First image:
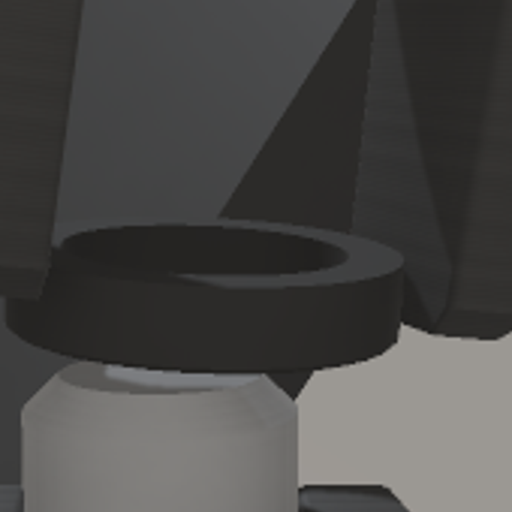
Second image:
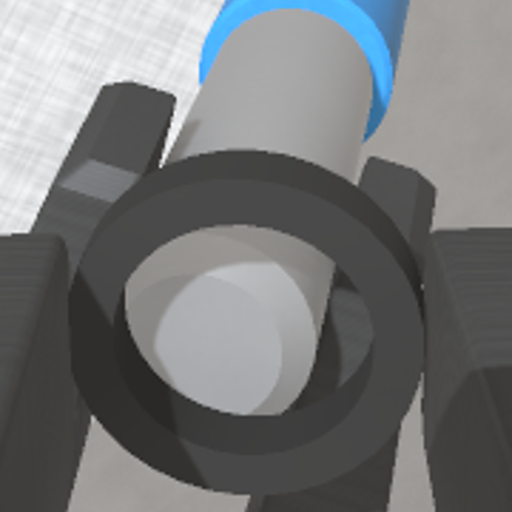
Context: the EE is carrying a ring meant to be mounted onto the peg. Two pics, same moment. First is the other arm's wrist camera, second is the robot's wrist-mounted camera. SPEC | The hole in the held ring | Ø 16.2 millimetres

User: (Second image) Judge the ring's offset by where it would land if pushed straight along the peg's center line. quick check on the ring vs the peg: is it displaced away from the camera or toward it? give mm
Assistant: toward the camera, 5.0 mm
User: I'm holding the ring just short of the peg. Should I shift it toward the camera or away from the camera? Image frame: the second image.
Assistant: I should shift it away from the camera.
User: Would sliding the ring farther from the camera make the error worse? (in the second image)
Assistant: No
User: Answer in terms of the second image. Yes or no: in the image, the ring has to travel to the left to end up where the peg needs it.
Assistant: Yes
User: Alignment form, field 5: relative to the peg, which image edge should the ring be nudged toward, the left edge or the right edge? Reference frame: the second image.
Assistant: Left edge
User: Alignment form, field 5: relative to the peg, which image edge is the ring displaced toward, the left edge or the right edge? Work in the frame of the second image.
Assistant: Right edge
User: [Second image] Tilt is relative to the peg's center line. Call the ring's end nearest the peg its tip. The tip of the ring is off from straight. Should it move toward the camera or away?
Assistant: away
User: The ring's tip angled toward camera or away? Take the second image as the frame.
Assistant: toward
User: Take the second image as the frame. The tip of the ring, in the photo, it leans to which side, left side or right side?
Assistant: left
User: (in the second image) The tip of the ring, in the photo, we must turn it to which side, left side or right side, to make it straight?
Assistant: right
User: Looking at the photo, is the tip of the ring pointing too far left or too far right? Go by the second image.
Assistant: It's pointing too far left.
